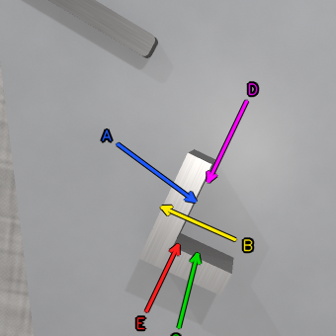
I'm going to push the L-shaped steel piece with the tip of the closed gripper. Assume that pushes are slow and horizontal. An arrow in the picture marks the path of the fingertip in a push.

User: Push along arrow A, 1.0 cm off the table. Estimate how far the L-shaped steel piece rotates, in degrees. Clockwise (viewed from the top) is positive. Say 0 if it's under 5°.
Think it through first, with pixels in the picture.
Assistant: The push goes from [118, 144] to [194, 200].
In the picture, it goes mostly right.
The center of mass is at [186, 227].
The push's line passes above the center of mass.
Pushing right, above the center of mass, turns it clockwise.
Answer: 29
